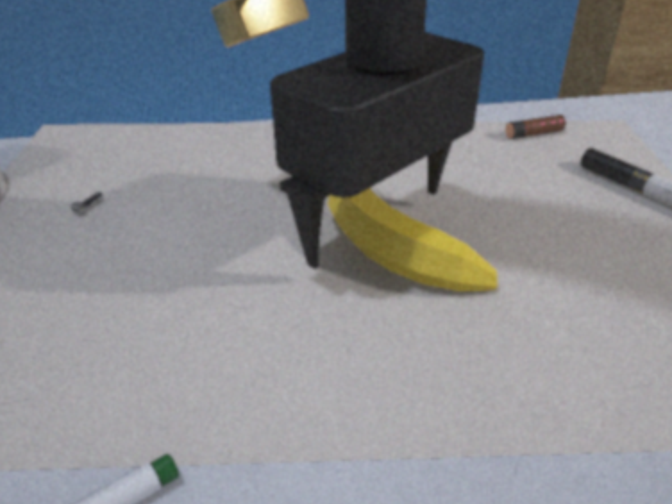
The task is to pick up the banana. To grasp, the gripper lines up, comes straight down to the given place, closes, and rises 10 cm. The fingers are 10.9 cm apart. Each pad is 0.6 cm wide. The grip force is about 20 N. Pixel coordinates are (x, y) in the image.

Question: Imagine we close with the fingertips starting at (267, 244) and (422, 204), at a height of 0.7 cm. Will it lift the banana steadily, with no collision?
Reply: Yes
